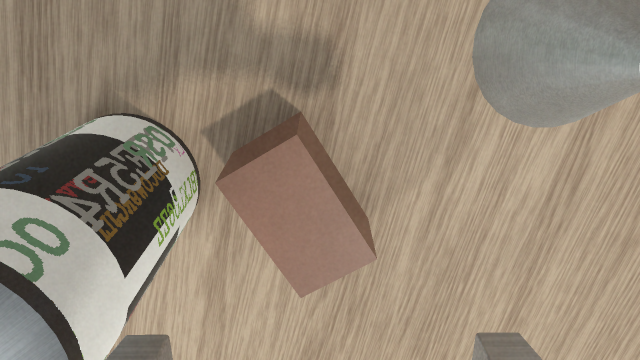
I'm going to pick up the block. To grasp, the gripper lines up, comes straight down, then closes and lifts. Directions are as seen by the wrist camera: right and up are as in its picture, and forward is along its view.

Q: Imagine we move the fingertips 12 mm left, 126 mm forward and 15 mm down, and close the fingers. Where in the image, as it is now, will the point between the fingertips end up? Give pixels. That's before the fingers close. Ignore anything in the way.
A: (296, 283)

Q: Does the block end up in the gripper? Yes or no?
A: No
